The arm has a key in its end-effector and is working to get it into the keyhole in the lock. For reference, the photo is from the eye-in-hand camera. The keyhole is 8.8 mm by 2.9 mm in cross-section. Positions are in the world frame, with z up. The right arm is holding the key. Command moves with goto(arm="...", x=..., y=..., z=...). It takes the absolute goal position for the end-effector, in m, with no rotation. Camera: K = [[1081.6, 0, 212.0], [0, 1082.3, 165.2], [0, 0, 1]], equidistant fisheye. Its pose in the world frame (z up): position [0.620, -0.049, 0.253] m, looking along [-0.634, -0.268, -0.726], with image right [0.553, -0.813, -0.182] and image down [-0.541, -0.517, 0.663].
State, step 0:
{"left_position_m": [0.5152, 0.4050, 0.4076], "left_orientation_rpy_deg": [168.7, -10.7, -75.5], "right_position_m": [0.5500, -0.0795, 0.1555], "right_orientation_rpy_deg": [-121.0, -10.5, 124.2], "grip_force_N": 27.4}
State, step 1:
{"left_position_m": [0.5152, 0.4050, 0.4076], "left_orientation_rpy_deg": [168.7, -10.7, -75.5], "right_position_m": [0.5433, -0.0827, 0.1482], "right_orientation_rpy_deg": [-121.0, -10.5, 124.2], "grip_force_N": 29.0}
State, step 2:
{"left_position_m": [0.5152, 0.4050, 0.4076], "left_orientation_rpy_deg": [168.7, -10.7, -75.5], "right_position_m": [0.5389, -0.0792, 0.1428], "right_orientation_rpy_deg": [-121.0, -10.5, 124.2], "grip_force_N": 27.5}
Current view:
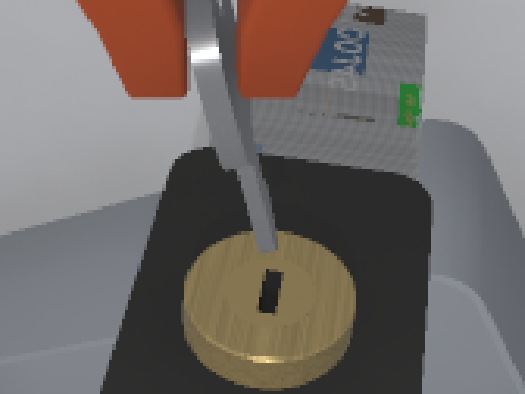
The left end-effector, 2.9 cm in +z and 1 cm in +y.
goto(arm="left", x=0.5152, y=0.4150, z=0.4366)
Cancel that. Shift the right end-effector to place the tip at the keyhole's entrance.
goto(arm="right", x=0.5312, y=-0.0850, z=0.1433)
